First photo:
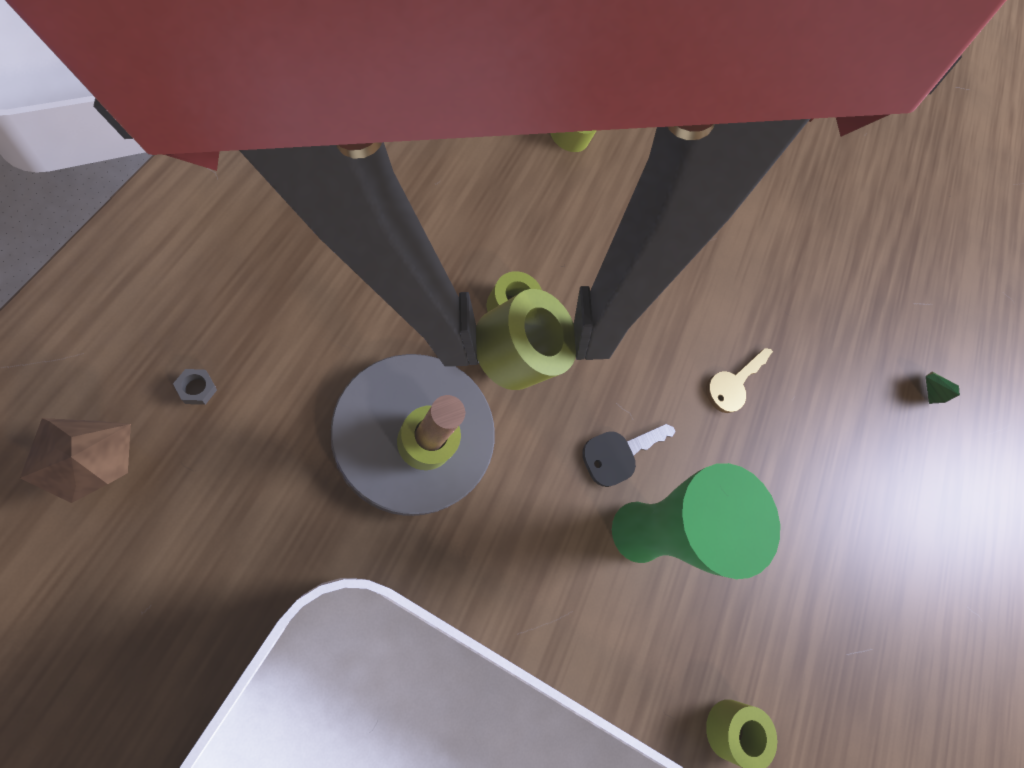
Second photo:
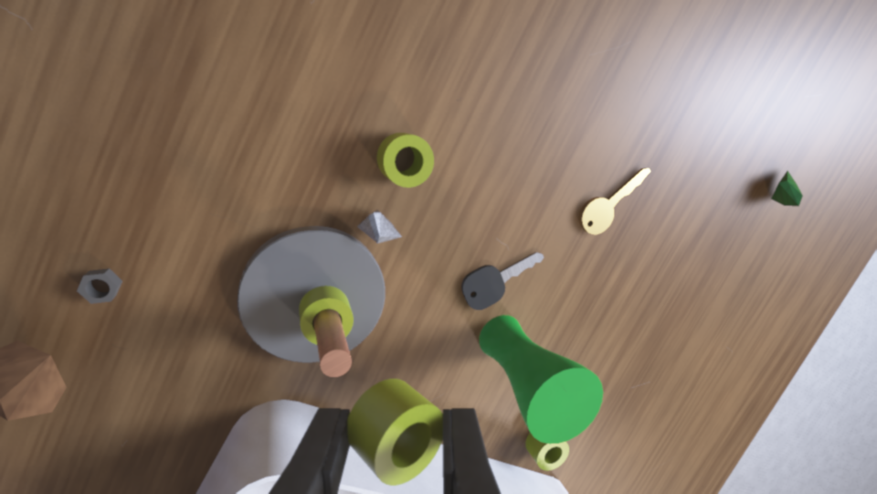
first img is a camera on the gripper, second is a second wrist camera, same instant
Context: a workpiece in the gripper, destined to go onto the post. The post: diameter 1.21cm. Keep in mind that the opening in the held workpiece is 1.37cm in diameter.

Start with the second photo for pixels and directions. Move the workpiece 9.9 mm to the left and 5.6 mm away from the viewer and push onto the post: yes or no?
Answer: No. Swing the workpiece's tail end 21° to the left and 4° toward the viewer, pivoting on its leading end. Then make that move, and push it straight on.
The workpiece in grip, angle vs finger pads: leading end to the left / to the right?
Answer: Left
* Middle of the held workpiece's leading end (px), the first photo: (508, 349)
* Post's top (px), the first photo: (448, 411)
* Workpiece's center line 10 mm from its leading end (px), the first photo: (530, 338)
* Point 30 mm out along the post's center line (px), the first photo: (467, 386)
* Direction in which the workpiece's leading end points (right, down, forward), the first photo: [-0.61, 0.25, 0.75]
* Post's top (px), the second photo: (336, 363)
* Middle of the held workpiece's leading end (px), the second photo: (380, 415)
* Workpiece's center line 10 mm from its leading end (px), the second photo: (399, 433)
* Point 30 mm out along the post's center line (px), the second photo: (346, 411)
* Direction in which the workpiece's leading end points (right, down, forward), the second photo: [-0.64, -0.24, 0.73]
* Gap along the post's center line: 44.5 mm
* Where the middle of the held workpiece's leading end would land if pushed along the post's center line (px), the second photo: (357, 343)
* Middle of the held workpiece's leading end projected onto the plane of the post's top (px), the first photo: (472, 393)
